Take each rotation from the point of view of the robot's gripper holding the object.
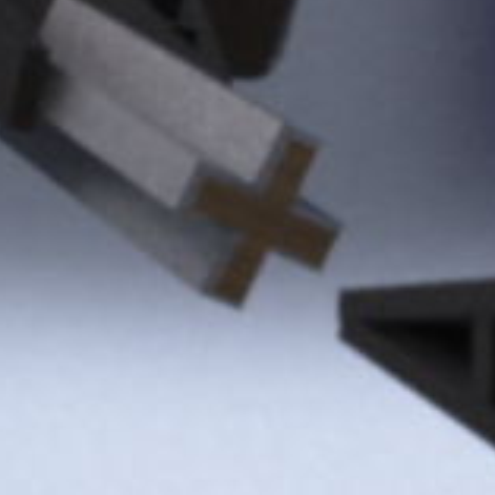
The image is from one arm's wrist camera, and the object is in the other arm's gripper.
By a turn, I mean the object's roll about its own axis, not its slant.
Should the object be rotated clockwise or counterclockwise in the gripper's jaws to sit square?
Clockwise

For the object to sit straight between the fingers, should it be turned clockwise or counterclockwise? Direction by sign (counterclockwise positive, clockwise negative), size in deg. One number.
-14.1
